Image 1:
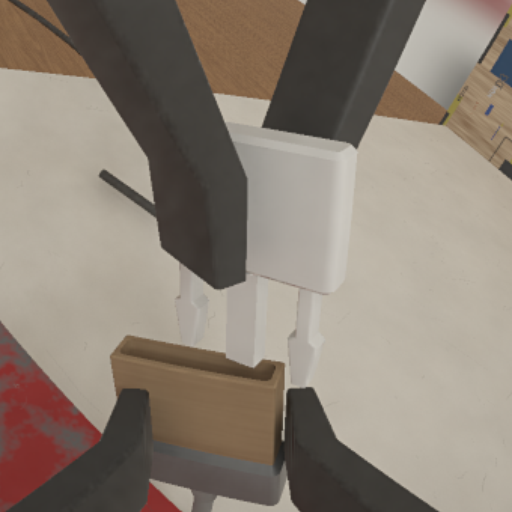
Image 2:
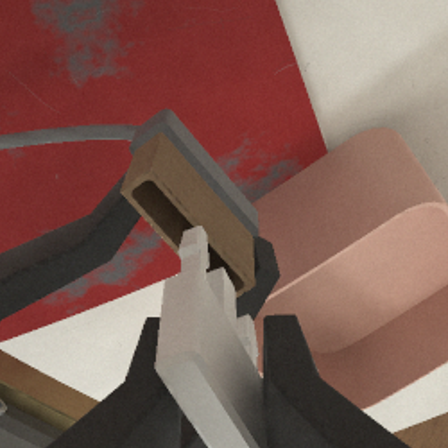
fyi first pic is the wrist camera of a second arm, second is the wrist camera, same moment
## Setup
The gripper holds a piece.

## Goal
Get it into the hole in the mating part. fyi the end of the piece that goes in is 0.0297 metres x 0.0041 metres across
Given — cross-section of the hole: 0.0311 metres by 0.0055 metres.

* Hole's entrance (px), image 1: (195, 359)
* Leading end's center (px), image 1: (245, 359)
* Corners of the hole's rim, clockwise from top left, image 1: (129, 337), (277, 364), (270, 382), (117, 352)
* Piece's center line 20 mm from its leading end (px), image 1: (248, 267)
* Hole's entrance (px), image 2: (189, 241)
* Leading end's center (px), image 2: (219, 280)
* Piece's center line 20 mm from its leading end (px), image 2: (220, 340)
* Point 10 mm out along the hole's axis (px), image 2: (186, 266)
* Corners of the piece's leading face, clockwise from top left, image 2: (182, 232), (201, 224), (254, 323), (236, 330)
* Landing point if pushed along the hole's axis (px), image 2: (220, 274)
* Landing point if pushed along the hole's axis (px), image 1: (245, 368)

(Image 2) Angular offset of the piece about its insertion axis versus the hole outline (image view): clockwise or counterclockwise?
clockwise

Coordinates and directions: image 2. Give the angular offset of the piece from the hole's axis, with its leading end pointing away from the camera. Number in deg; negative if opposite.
-1

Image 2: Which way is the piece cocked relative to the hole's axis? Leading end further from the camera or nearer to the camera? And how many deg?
Nearer, 1 degree

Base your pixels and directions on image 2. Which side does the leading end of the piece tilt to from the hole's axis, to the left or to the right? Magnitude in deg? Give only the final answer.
Left, 2 degrees

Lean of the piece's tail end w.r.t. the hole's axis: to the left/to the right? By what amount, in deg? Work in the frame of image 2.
Right, 2 degrees

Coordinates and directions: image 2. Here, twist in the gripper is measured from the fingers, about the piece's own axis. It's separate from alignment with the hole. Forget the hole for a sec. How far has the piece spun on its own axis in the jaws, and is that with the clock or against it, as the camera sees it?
23 degrees against the clock

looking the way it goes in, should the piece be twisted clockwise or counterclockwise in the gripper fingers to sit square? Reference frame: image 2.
clockwise

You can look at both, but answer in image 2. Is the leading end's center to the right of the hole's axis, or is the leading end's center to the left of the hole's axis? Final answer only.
Right

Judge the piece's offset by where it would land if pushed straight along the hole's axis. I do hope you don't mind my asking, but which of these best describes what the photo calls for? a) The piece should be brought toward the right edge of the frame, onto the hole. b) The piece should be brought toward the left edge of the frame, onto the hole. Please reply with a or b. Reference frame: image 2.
b

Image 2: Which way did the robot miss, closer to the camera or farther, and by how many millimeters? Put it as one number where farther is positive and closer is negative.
+7 mm

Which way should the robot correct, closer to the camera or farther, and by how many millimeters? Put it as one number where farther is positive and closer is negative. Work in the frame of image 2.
-7 mm
